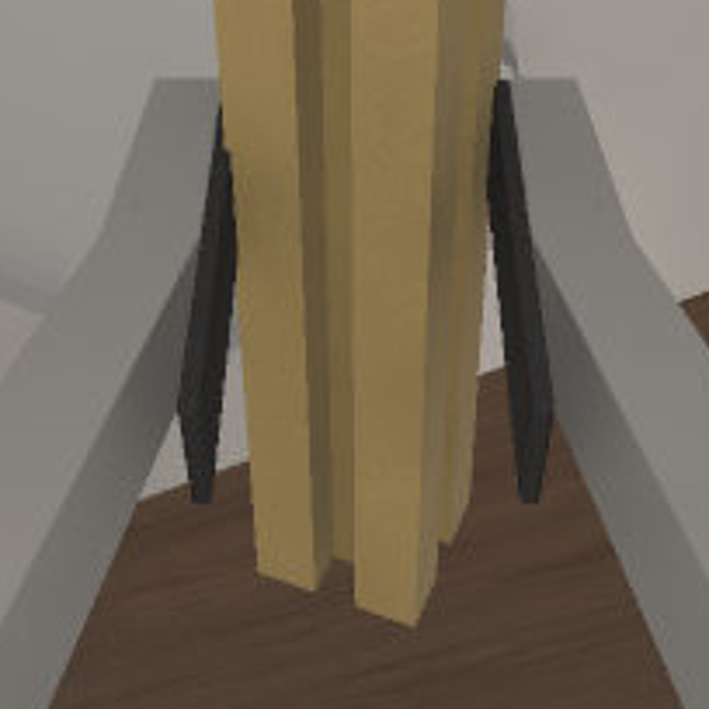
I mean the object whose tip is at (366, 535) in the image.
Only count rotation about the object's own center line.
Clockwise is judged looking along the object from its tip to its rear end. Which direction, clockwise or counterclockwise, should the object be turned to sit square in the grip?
clockwise

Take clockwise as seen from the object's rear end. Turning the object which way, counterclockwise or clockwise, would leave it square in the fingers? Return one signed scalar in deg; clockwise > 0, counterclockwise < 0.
-22

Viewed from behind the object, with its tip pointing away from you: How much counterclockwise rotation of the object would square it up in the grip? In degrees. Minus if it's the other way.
22
